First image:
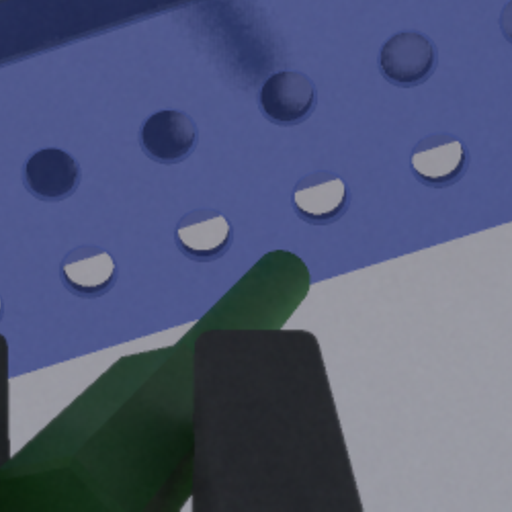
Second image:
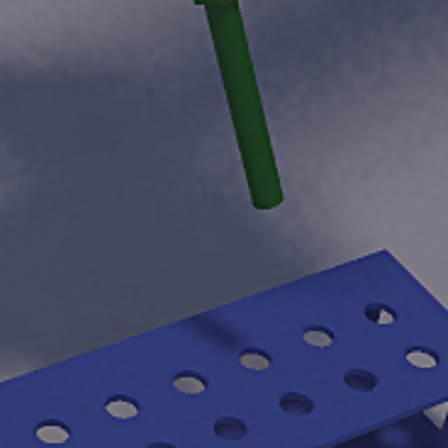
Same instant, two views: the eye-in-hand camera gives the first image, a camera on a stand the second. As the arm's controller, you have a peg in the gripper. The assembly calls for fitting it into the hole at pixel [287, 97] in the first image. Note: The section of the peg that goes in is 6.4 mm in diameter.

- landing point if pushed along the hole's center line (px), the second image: [233, 369]
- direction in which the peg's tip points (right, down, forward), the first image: [0.31, -0.03, 0.95]
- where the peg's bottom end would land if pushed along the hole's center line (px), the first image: [243, 121]
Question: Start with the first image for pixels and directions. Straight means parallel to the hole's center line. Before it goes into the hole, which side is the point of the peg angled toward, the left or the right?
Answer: It's angled toward the right.
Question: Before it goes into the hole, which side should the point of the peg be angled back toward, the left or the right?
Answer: It should be angled back toward the left.
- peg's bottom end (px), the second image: [268, 200]
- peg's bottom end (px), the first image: [281, 279]
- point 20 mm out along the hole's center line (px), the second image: [270, 287]
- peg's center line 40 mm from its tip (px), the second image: [225, 22]
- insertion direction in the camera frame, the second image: [-0.09, 0.68, 0.73]
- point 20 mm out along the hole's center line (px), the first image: [305, 153]
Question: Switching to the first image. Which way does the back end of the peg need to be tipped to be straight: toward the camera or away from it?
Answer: The back end needs to be tipped away from the camera.
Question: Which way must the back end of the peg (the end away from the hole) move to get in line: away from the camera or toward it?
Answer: Away from the camera
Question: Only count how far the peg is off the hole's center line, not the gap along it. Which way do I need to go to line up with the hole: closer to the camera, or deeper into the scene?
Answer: Closer to the camera.
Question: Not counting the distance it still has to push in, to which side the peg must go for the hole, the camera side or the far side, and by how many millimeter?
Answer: To the camera side, 2 mm.
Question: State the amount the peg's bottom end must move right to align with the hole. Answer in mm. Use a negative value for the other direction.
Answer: 7
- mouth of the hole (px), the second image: [255, 356]
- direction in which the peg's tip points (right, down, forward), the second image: [0.26, 0.77, 0.59]
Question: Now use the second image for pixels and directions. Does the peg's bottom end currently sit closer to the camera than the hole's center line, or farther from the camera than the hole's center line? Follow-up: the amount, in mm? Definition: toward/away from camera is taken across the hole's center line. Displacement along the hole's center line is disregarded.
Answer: closer, 6 mm
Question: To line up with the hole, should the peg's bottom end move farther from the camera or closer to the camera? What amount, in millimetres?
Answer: farther, 6 mm
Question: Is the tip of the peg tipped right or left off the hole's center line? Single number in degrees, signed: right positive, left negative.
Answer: 22
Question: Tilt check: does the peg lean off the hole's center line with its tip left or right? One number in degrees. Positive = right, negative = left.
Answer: 22
